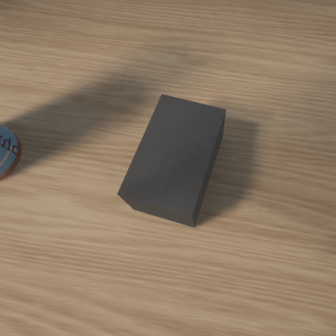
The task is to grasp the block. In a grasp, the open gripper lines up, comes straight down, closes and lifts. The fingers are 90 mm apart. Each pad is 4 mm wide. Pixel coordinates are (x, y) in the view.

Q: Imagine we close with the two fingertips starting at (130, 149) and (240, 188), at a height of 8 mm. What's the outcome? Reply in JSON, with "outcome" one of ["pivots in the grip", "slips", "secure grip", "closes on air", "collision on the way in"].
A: {"outcome": "secure grip"}
